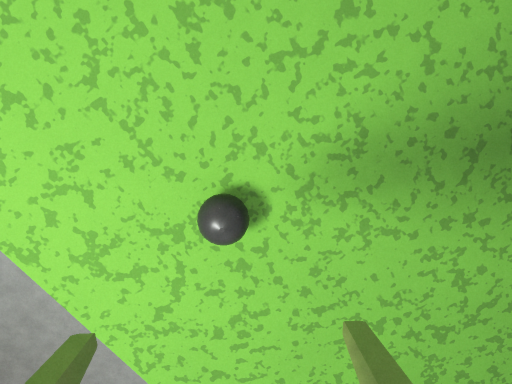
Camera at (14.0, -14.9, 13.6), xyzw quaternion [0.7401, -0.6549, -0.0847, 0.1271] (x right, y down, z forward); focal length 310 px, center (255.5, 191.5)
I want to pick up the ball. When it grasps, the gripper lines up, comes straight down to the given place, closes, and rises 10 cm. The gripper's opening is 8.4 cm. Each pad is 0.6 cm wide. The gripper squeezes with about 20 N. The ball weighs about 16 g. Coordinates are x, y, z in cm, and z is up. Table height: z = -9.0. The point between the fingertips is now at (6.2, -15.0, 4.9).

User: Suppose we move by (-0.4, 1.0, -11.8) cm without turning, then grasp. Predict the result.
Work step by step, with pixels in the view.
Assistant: Open fingertips: (157, 216) and (276, 212)
Their height above the table: 2.1 cm
Way in: clear.
The fingers overlap it by 1.6 cm from their tips.
Width at the pads: 3.5 cm
Once gripped, the pads press on it about 15° from head-on.
Weight: about 16 g
Center of mass: (223, 219), 0.5 cm horizontally from the middle of where it's gripped
The pads can hold that.
Answer: It's held firmly, and lifts cleanly.
